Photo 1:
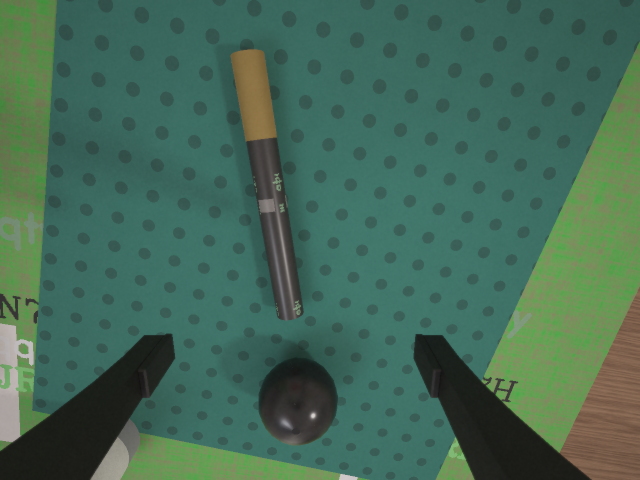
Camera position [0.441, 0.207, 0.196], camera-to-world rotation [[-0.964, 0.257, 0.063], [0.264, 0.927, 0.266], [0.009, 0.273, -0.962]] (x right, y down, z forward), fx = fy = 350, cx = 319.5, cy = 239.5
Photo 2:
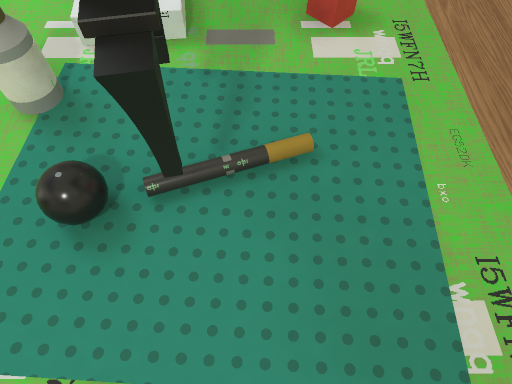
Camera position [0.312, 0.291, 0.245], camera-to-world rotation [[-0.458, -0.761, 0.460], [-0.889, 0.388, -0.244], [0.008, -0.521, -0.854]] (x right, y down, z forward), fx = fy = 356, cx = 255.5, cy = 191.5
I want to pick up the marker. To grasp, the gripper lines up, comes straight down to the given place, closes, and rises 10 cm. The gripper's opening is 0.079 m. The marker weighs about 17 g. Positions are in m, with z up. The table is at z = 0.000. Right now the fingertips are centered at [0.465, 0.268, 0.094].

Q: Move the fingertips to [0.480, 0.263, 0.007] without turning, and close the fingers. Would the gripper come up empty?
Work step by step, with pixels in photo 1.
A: Open fingertips: [207, 257] and [346, 258]
Their height above the table: 0.007 m
Way in: clear.
The fingers overlap it by 0.009 m from their tips.
Width at the pads: 0.016 m
Once gripped, the pads press on it about 5° from head-on.
Weight: about 17 g
Center of mass: [271, 196], 0.036 m horizontally from the middle of where it's gripped
The pads can hold that.
Answer: No.

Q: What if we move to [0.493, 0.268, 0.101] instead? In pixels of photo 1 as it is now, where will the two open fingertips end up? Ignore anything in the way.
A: [83, 378] and [332, 377]

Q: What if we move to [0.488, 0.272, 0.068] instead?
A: [151, 332] and [345, 332]

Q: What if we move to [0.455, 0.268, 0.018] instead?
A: [247, 261] and [394, 262]

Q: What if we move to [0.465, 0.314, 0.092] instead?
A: [223, 448] and [436, 447]
